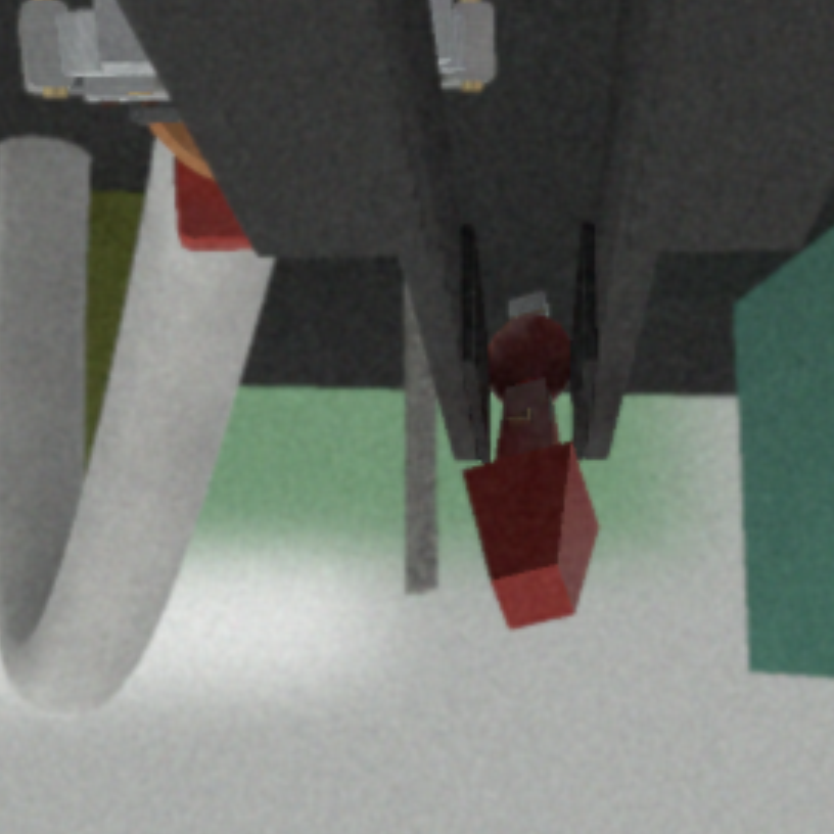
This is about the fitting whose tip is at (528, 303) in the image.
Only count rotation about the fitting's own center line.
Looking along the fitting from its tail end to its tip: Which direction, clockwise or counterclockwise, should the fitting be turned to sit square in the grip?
Clockwise
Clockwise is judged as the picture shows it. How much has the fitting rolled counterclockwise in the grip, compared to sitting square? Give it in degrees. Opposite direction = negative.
16
